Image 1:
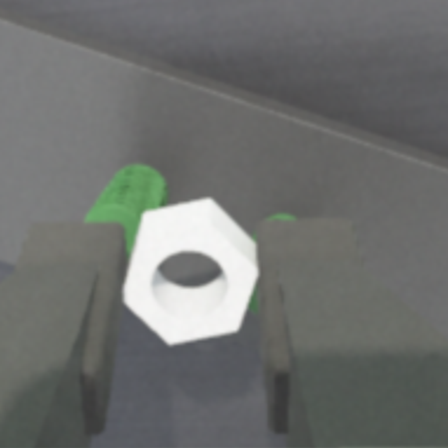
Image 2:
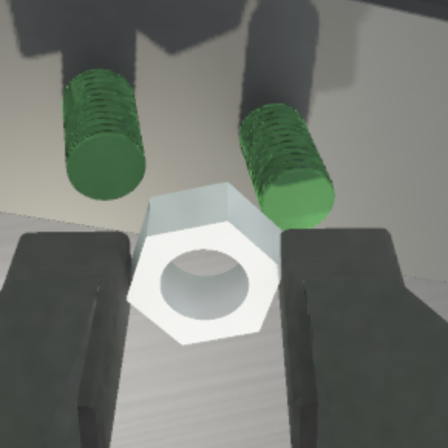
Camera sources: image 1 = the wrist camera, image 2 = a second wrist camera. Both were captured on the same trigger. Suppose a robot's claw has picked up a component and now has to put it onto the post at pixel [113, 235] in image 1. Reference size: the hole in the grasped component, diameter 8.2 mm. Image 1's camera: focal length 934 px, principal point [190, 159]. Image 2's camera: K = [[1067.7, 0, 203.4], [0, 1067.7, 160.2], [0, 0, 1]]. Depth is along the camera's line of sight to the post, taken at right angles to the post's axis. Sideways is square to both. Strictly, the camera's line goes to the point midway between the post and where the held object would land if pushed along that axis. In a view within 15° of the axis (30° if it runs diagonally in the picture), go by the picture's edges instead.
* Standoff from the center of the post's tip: 5.0 mm
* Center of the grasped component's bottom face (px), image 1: [190, 256]
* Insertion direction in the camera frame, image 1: [0.17, -0.33, 0.93]
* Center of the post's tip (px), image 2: [298, 201]
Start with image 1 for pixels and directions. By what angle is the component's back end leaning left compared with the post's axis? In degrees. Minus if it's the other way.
-8
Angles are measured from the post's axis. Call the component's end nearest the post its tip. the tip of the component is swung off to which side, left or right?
left
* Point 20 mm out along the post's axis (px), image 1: [62, 318]
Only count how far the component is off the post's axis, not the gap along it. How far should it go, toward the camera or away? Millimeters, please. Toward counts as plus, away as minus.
-4.7 mm
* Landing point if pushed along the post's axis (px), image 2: [198, 213]
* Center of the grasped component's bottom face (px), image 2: [205, 242]
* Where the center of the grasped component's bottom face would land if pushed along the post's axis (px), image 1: [198, 238]
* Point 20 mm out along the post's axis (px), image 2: [347, 329]
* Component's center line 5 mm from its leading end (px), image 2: [204, 273]
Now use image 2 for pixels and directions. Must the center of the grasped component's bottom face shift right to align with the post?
Yes
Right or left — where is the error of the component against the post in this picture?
Left
